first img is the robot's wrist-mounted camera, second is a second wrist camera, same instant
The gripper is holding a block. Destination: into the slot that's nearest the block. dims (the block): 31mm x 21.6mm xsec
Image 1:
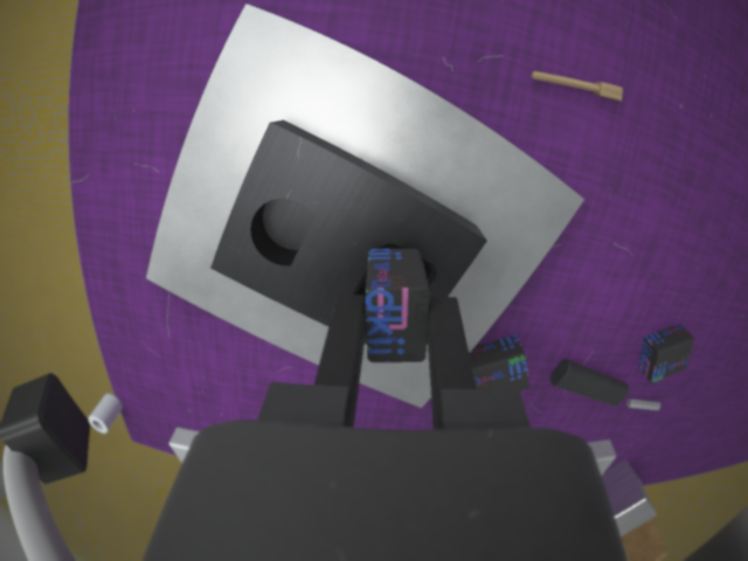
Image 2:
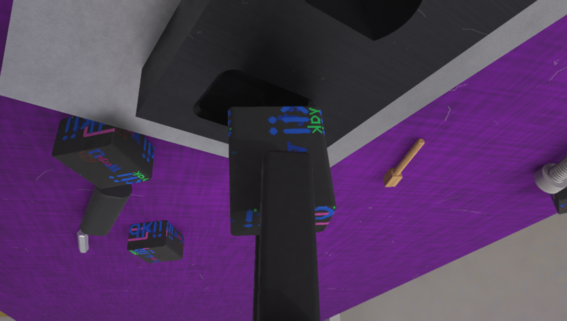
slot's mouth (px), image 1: (392, 287)
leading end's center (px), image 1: (394, 282)
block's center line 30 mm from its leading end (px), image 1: (396, 318)
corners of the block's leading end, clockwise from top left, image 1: (368, 248), (420, 248), (417, 312), (369, 313)
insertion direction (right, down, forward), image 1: [0.02, -0.45, 0.90]
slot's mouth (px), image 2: (254, 108)
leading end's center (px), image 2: (272, 124)
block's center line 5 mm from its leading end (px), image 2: (273, 136)
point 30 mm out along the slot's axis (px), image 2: (258, 184)
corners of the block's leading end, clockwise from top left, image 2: (227, 106), (321, 105), (310, 140), (228, 141)
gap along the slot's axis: 6.5 mm
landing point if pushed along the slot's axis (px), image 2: (271, 109)
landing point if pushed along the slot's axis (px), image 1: (393, 275)
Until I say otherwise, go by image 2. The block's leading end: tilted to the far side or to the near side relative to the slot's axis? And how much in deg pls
near side, 0.5°
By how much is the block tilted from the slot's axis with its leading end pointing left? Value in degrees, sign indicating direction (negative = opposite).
0.7
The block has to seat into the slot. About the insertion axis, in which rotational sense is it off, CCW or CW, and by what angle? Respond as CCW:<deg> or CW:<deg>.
CCW:29.7
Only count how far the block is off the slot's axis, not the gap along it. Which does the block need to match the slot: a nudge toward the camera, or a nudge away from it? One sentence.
It needs a nudge toward the camera.
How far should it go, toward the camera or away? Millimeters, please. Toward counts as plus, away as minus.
+1.2 mm
